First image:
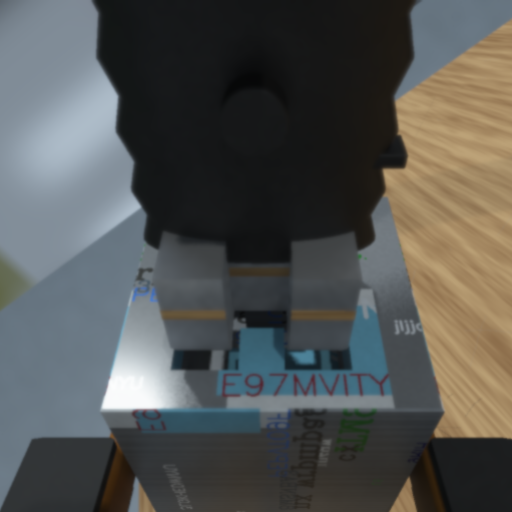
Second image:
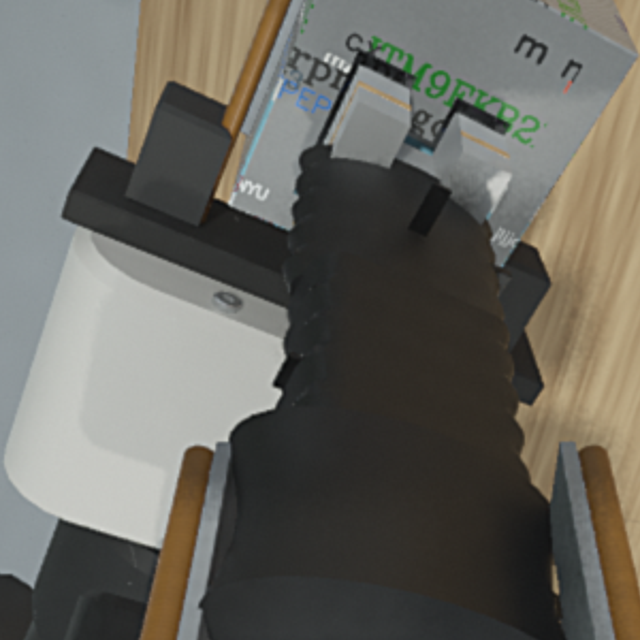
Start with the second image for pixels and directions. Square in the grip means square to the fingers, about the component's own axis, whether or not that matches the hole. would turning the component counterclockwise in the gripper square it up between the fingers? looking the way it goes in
yes

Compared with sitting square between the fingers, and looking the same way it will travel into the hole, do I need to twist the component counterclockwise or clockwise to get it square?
counterclockwise
